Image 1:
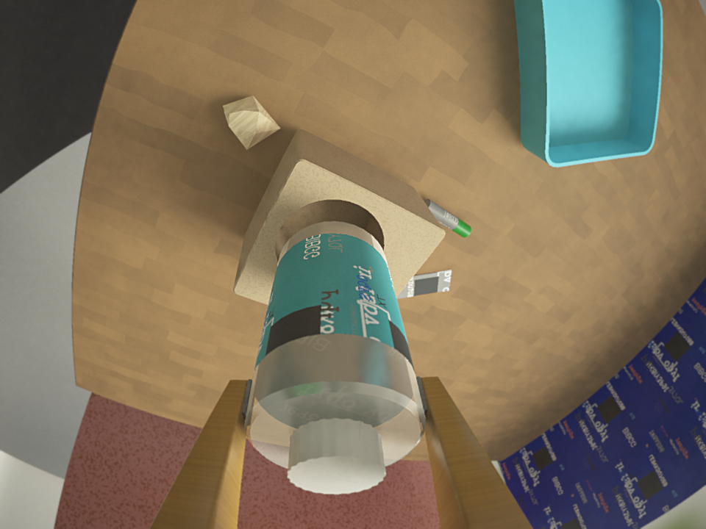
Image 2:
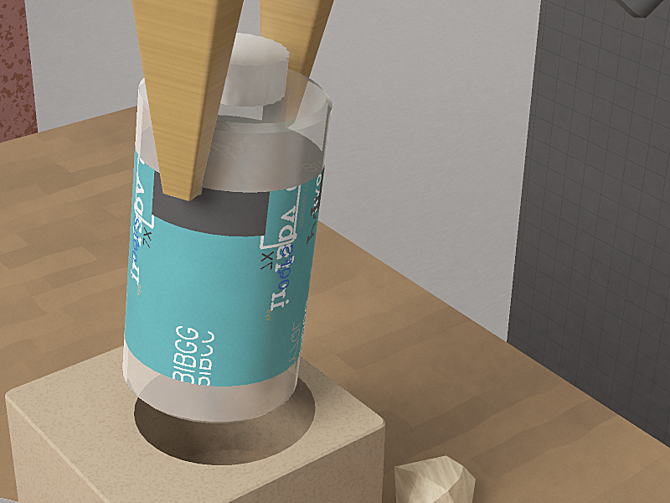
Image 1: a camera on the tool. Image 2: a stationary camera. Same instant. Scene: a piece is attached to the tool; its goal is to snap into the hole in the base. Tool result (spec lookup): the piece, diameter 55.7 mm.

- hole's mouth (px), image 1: (330, 249)
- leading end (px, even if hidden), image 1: (332, 269)
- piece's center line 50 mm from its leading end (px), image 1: (333, 336)
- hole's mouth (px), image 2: (225, 407)
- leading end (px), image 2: (210, 376)
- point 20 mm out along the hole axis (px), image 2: (223, 356)
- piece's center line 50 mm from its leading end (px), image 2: (222, 237)
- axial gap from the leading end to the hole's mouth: 10.8 mm
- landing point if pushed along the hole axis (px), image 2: (211, 403)
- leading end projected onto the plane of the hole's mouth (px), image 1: (330, 257)
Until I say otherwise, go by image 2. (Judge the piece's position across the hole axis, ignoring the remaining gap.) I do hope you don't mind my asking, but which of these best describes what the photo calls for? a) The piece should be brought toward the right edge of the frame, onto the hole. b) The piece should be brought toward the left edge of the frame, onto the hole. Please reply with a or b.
a
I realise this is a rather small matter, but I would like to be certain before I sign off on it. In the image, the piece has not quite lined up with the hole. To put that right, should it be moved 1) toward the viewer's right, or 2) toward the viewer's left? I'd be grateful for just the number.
1
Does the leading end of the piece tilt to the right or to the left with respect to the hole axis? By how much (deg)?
left, 6 degrees
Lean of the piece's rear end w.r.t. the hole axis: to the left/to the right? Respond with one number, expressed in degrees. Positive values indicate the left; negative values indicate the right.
-6
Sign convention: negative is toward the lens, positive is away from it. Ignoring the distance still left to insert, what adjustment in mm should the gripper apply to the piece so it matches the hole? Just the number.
-2.4
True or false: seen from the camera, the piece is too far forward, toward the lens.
False
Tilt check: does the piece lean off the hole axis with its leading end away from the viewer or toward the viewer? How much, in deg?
toward, 2 degrees
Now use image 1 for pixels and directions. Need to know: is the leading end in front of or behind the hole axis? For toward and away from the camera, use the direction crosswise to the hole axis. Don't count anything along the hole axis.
behind
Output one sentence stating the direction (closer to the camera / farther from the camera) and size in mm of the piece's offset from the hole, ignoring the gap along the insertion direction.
The piece is 5.0 mm farther from the camera.
